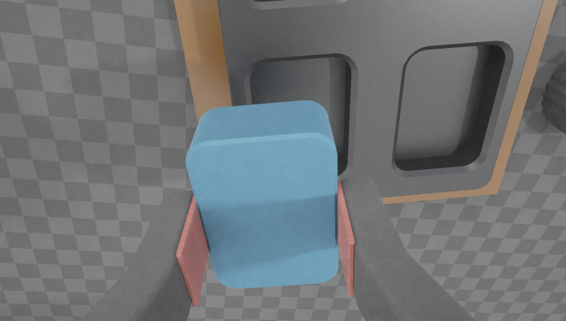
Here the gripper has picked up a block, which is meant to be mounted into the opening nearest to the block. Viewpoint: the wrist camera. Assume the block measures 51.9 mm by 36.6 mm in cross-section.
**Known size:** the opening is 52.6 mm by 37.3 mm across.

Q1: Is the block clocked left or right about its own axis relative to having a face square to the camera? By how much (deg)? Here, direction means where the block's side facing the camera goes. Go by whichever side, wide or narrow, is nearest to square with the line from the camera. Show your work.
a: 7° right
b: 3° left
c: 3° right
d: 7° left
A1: Across its leading end, its midline runs from (215, 183) to (326, 175)
Square to the camera, that would run from (214, 178) to (326, 180)
So it's rolled about 7° left
Answer: d
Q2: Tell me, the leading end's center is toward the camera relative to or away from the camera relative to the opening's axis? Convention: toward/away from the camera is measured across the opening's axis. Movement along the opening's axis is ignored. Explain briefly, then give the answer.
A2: Leading end at (270, 179), opening at (302, 128)
Gap along the axis ≈ 34.0 mm
Pushed straight in, it lands at (266, 128)
Its miss has a component of 5.7 px toward the camera
Scale that way ≈ 2.29 px/mm
Offset = 5.7 / 2.29 = 2.5 mm
Answer: toward
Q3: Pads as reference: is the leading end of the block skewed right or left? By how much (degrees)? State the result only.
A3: 0°
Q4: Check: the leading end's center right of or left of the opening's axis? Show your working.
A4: Leading end at (270, 179), opening at (302, 128)
Gap along the axis ≈ 34.0 mm
Pushed straight in, it lands at (266, 128)
Its miss has a component of 35.9 px left
Scale that way ≈ 2.59 px/mm
Offset = 35.9 / 2.59 = 13.9 mm
Answer: left
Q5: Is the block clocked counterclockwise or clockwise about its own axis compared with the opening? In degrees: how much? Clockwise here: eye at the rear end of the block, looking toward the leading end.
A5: counterclockwise, 2°
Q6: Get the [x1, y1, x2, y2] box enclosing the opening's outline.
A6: [247, 57, 353, 186]
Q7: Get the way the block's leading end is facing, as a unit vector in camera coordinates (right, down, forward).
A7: [-0.01, -0.54, 0.84]
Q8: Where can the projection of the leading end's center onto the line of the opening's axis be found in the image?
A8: (315, 178)
